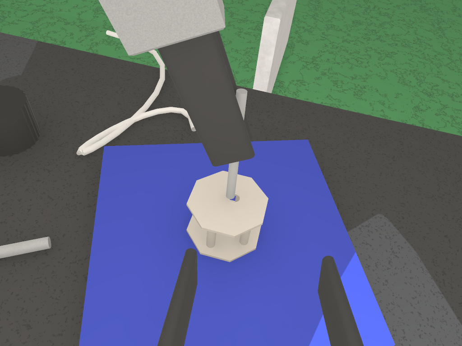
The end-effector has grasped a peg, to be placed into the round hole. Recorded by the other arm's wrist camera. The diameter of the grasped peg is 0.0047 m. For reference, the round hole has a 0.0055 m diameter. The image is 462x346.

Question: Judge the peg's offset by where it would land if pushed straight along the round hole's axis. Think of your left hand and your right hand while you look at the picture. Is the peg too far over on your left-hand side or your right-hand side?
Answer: It's too far over on the left-hand side.

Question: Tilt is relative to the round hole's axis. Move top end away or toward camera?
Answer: toward

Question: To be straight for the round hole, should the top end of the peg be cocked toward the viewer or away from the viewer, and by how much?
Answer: Toward the viewer, 6°
